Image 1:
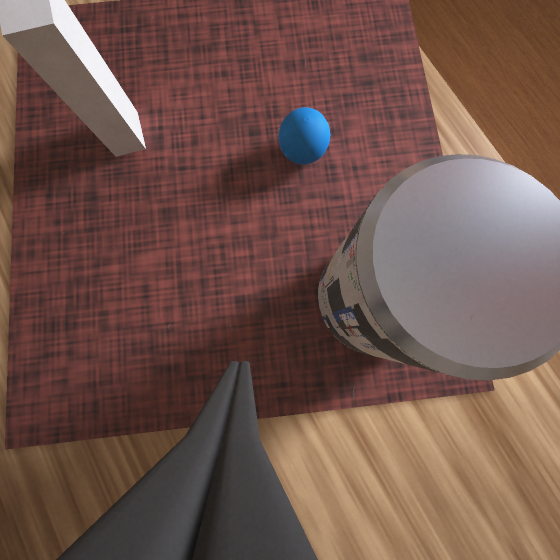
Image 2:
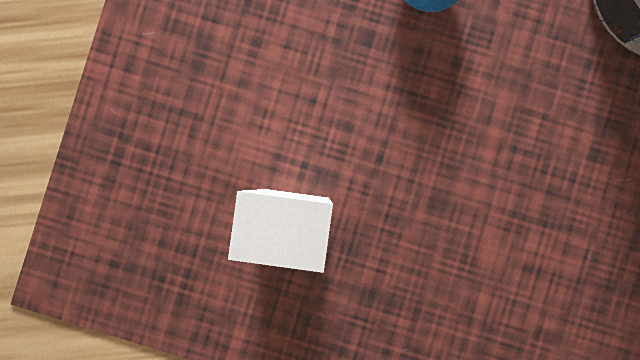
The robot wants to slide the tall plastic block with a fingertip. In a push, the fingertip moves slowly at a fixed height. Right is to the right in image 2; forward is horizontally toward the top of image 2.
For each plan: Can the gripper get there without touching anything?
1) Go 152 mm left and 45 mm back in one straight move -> Yes
